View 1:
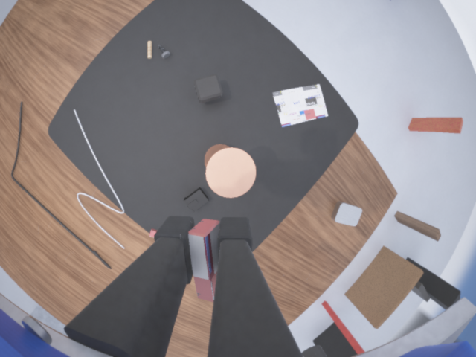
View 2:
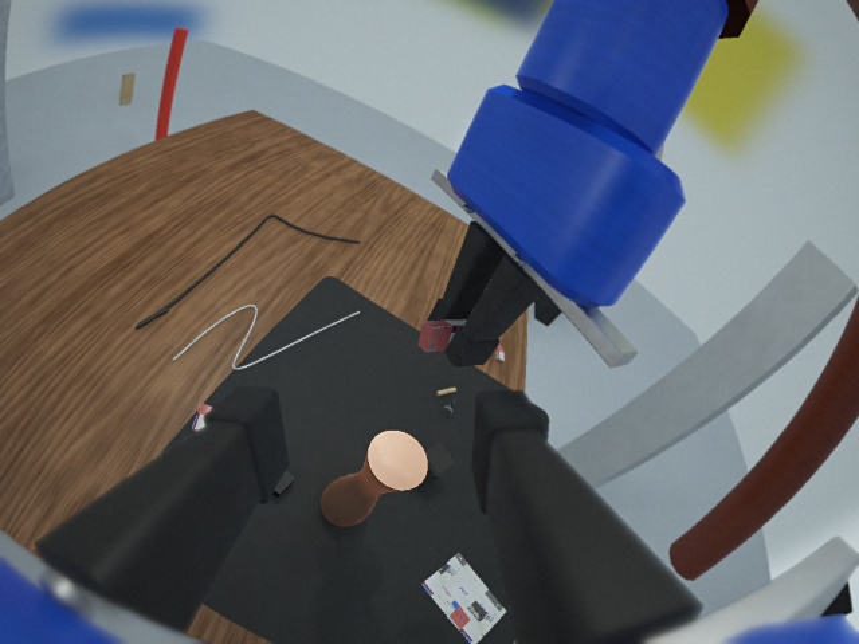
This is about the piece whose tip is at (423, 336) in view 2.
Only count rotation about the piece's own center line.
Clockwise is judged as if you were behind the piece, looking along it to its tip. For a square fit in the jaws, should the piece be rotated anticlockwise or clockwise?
Anticlockwise

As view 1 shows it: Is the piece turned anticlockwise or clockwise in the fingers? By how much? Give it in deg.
Clockwise, 18 deg

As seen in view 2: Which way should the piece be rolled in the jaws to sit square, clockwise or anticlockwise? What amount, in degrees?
Clockwise, 18 deg

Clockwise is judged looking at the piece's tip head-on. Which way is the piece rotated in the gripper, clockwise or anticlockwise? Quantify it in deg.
Anticlockwise, 18 deg
